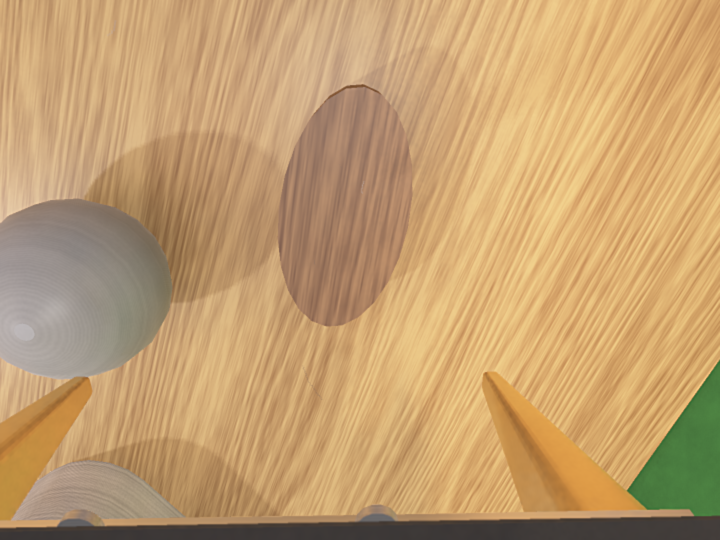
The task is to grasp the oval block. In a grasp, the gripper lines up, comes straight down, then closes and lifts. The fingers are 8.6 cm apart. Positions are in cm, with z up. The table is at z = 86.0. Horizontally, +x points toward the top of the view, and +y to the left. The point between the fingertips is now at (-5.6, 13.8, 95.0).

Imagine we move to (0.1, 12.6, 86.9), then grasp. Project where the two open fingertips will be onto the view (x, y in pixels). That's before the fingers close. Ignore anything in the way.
(213, 90) and (476, 89)

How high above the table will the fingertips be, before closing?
0.9 cm

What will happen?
It slips out as the fingers close.
